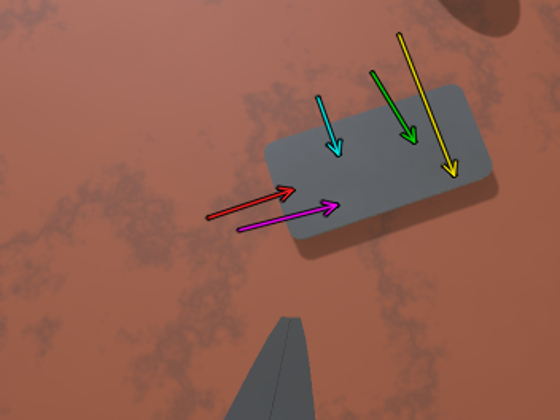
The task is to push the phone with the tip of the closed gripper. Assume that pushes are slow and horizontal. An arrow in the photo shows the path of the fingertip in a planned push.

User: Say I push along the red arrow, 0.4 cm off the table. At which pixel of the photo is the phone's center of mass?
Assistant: (377, 161)

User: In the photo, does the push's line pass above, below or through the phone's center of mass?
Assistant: Through it

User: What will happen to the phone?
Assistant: It slides along with almost no turn.
